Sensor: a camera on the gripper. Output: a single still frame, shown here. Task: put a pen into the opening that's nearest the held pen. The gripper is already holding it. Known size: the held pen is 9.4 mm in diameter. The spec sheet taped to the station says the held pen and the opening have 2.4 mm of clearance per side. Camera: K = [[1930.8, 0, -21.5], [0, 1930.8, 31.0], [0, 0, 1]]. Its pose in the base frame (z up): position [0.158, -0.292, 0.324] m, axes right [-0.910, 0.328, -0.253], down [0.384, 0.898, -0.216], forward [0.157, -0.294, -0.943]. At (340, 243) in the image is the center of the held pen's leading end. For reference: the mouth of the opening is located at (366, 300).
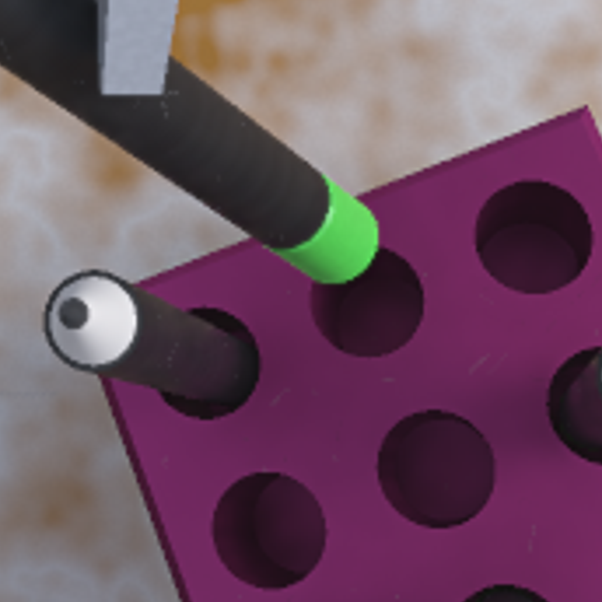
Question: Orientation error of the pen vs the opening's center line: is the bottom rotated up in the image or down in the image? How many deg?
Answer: down, 12°
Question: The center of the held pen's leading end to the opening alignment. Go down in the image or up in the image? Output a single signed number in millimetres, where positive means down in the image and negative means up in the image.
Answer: 2.5
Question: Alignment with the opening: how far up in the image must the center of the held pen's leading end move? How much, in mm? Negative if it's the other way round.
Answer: -2.5
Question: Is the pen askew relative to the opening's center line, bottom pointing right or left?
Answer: right
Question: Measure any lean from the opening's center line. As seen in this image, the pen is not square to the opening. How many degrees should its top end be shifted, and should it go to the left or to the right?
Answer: 20 degrees, to the right
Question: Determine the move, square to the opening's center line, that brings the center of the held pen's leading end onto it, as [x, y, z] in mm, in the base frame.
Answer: [0.8, 2.4, 0.0]
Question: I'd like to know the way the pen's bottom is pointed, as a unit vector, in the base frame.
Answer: [-0.24, 0.31, -0.92]
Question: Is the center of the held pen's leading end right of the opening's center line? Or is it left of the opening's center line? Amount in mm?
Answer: 0.0 mm
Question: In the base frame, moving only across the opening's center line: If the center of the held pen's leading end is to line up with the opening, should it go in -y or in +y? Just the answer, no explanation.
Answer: +y
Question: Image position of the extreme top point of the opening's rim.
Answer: (364, 244)
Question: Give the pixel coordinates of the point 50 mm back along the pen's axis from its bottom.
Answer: (99, 68)
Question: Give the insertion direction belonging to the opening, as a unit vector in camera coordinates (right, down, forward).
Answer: [0.25, 0.22, 0.94]
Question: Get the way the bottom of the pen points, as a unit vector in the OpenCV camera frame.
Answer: [0.56, 0.39, 0.74]
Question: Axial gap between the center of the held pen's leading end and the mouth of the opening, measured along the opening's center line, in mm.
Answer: Unclear when looking along the axis: probably 31 to 57 mm. A side view would help.
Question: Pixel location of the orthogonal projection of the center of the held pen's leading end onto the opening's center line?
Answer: (341, 267)
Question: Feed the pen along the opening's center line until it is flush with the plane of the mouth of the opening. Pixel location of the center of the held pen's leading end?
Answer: (365, 280)
